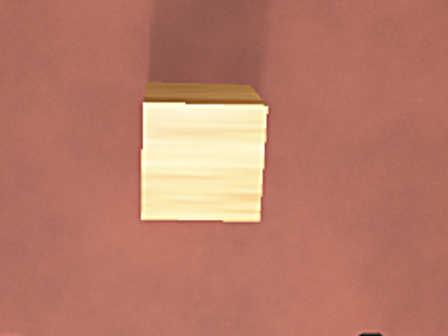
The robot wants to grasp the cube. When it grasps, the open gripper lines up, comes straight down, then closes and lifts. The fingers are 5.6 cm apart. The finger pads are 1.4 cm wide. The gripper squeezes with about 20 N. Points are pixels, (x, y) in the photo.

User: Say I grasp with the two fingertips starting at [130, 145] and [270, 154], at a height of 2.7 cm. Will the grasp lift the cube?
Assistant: Yes.
